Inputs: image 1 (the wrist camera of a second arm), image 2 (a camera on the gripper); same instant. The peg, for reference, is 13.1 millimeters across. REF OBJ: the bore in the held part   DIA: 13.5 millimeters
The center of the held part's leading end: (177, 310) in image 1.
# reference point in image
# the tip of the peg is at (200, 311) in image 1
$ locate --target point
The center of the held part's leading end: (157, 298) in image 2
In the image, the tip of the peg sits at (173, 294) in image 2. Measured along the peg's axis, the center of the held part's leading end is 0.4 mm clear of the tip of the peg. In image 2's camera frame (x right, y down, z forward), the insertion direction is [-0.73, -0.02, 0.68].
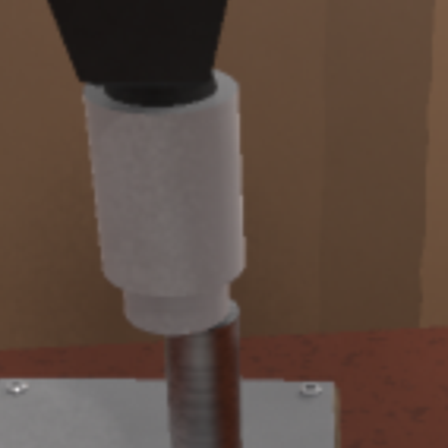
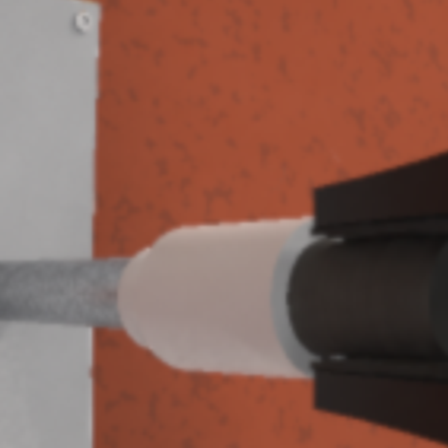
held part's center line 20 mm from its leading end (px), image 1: (169, 201)
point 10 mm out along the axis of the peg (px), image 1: (198, 258)
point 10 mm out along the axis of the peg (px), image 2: (212, 295)
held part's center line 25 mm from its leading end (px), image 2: (260, 298)
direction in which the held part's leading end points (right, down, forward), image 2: [-0.72, 0.00, 0.70]
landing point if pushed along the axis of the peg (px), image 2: (156, 298)
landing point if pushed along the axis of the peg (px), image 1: (177, 312)
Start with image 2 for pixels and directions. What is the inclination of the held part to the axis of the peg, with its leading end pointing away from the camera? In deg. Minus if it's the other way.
1.0
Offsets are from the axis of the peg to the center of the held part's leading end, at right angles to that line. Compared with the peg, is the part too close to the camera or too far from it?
Too close
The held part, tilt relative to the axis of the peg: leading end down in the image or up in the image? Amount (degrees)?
1.0° down
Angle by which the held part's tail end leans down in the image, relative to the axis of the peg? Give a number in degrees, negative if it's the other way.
-1.0
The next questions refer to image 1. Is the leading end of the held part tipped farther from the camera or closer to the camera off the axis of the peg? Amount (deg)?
1.1° closer
